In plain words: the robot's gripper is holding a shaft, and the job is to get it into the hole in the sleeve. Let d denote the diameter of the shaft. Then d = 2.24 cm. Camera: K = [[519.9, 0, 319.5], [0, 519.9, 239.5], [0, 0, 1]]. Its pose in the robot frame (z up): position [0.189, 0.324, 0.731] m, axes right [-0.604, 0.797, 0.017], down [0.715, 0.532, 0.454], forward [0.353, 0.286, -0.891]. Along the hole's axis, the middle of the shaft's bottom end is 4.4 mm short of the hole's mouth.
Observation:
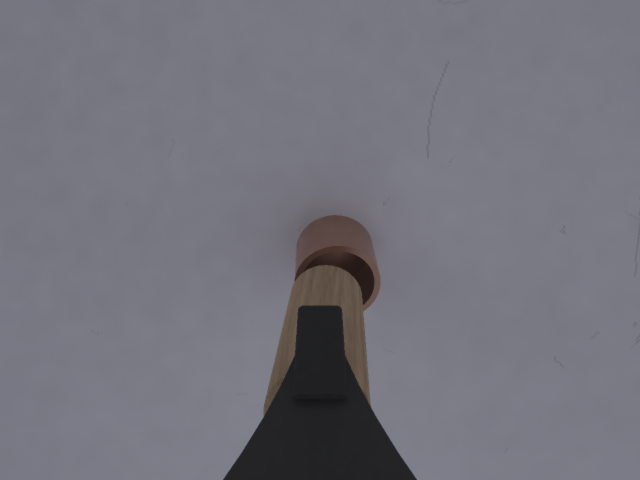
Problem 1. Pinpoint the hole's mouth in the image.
[337, 284]
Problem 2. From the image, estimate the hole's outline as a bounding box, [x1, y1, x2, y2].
[300, 251, 374, 314]
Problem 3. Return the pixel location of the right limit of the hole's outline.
[374, 281]
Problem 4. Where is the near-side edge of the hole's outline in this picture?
[335, 251]
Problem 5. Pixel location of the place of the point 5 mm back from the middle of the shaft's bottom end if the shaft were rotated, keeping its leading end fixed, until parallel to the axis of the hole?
[326, 305]
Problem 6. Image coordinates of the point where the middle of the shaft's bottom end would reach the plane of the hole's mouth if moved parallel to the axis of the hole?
[325, 289]
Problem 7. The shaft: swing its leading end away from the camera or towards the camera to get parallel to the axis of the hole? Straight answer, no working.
towards
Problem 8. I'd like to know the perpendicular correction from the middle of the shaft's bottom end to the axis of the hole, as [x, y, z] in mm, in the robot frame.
[-3.8, 1.8, 0.0]
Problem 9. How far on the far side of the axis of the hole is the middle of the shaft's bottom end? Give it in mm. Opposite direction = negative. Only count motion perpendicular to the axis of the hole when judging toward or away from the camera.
1.6
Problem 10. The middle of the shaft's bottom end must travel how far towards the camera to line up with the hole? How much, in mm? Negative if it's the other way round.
1.6
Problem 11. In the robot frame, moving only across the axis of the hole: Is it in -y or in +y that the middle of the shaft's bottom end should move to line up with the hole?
+y
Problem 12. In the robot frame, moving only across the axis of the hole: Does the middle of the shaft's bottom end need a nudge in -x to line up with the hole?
yes
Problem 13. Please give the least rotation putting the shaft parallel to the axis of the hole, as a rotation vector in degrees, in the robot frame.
[-8, 5, 0]
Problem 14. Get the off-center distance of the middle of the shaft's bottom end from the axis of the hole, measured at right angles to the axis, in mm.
4.2 mm
